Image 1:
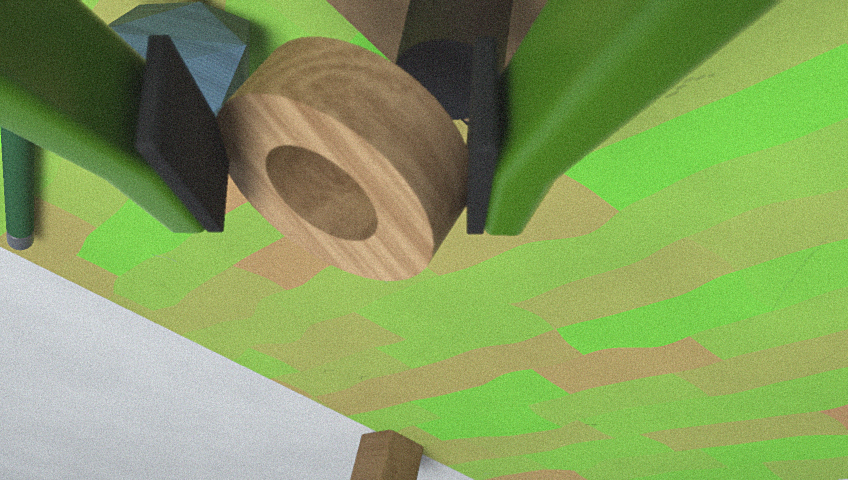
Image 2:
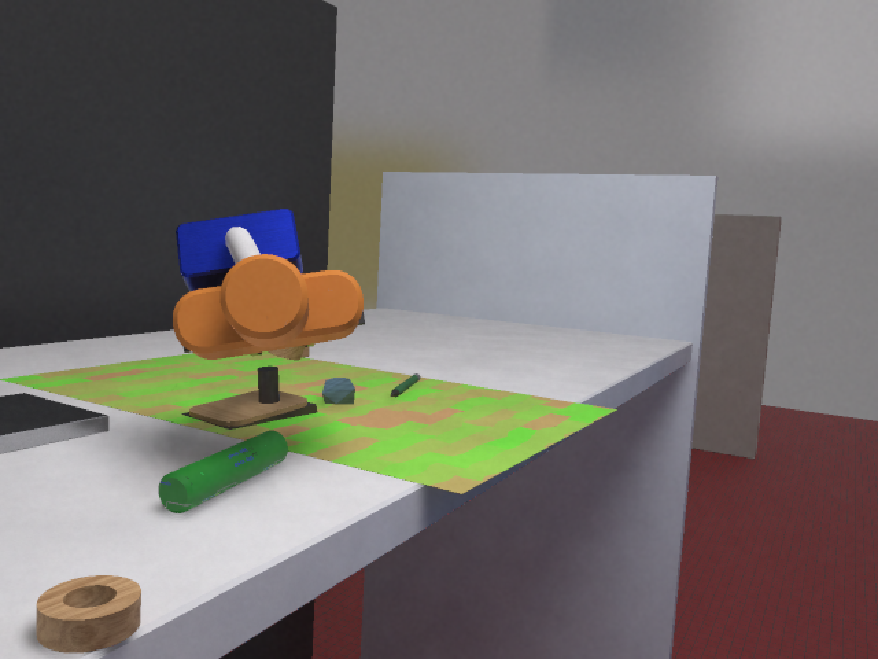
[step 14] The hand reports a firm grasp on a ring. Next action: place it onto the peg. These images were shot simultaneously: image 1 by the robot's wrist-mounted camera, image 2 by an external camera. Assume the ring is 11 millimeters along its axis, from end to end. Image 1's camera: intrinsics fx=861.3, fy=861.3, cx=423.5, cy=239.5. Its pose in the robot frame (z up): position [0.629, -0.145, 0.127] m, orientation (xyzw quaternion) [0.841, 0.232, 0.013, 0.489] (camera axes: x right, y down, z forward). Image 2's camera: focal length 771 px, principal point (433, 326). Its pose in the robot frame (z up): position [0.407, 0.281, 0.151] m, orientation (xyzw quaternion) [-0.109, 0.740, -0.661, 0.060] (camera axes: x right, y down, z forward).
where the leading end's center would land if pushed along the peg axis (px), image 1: (382, 72)
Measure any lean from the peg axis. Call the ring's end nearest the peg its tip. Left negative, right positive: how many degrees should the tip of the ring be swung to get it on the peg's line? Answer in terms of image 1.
-20°
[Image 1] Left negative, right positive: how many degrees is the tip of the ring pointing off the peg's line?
20°
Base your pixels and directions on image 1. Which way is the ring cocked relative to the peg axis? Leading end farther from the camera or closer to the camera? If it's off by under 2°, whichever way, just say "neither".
closer
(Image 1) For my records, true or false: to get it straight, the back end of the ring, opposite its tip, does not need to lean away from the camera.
True
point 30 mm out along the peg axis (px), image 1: (414, 259)
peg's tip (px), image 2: (268, 368)
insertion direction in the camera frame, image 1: [0.14, -0.81, 0.57]
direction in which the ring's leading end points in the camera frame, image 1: [0.48, -0.72, 0.50]
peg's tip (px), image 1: (447, 81)
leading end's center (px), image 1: (366, 136)
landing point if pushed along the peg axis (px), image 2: (280, 368)
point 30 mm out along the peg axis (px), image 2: (266, 328)
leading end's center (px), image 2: (280, 352)
